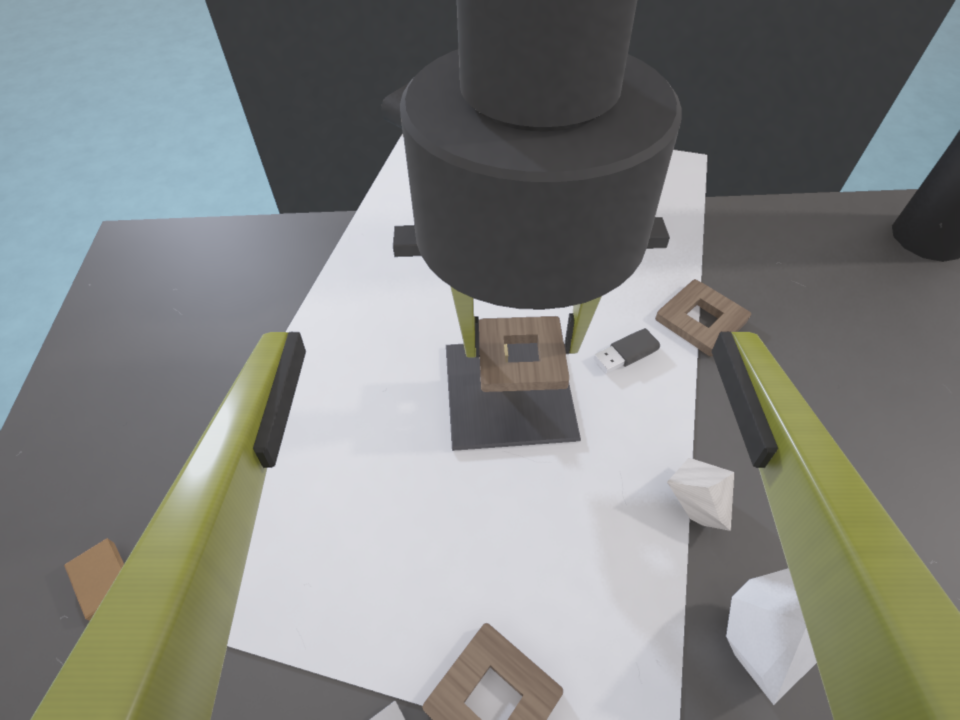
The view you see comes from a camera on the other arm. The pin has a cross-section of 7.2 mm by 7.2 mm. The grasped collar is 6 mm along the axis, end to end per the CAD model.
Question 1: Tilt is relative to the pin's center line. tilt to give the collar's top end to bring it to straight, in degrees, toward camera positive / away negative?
+2°
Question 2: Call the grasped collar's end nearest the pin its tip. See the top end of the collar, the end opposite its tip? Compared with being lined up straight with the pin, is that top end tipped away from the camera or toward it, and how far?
Away from the camera, 2 degrees.
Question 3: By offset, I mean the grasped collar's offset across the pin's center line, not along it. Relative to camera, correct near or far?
Far
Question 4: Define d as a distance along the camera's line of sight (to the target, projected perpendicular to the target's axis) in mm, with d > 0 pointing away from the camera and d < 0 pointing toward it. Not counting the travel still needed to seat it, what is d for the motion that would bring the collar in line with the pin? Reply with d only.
14
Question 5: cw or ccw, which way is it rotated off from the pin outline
cw
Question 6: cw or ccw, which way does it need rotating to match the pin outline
ccw
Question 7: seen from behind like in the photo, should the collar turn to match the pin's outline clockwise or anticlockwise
anticlockwise
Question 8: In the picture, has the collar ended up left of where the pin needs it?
No
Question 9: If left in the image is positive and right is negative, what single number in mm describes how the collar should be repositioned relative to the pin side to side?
+10 mm
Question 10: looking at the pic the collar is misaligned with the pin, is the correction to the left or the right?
to the left
